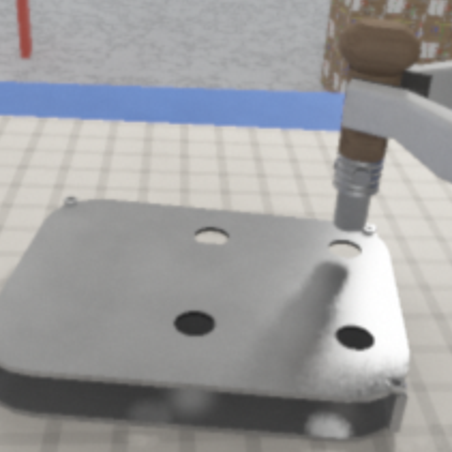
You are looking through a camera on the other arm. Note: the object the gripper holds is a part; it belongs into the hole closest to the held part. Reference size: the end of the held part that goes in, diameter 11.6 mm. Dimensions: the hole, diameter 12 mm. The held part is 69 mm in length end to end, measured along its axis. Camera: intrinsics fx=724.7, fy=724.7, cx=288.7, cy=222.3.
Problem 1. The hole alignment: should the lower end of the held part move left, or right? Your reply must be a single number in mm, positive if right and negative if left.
0.1
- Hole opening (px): (345, 248)
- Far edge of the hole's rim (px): (346, 240)
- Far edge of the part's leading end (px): (350, 216)
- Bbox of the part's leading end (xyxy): [333, 216, 365, 232]
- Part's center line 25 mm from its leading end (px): (360, 158)
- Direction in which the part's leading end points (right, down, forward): [-0.11, 0.86, 0.49]
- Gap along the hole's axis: 9.8 mm
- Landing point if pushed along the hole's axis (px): (345, 248)
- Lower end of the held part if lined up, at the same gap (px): (349, 224)
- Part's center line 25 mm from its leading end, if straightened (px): (360, 158)
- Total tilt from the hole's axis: 0°
